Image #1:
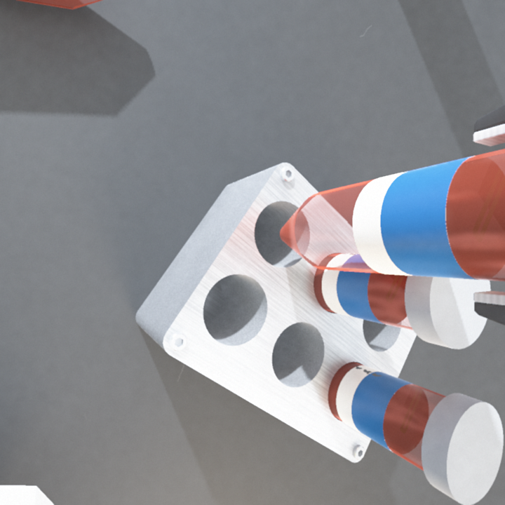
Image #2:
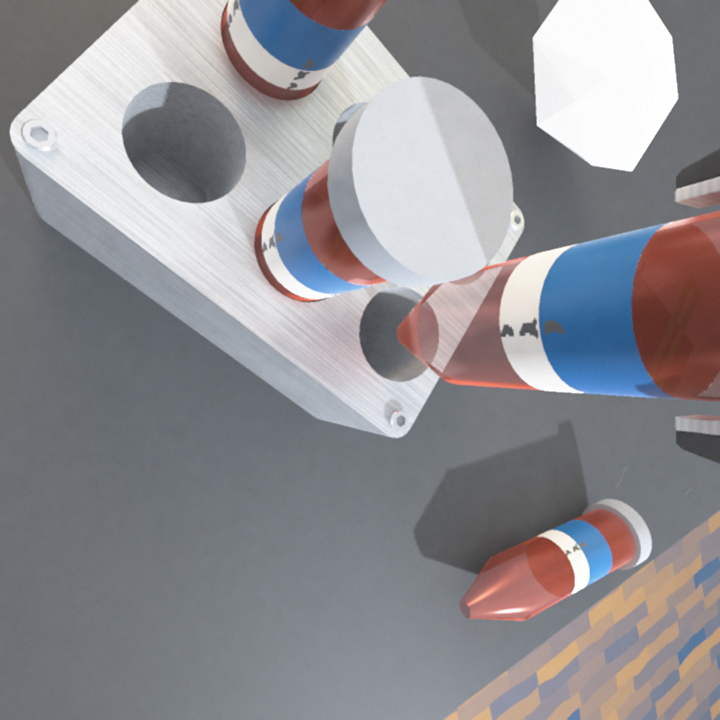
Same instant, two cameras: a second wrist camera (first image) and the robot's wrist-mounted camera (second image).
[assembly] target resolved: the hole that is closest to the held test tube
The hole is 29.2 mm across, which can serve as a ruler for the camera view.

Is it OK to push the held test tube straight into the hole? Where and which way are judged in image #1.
Yes. It's lined up and straight, so slide it straight in.
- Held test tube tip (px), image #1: (286,234)
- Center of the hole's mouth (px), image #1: (283,234)
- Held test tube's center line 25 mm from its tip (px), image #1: (325,230)
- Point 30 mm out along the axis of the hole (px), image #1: (329,230)
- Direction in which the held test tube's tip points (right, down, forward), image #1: [-0.48, 0.00, 0.88]
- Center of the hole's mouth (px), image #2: (401,334)
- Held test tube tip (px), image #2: (406,333)
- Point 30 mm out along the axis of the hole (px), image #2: (466,328)
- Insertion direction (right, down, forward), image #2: [-0.48, 0.00, 0.88]
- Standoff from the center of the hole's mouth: 3 mm
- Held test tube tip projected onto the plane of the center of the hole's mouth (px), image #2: (401,334)
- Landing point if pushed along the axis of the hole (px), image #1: (283,234)
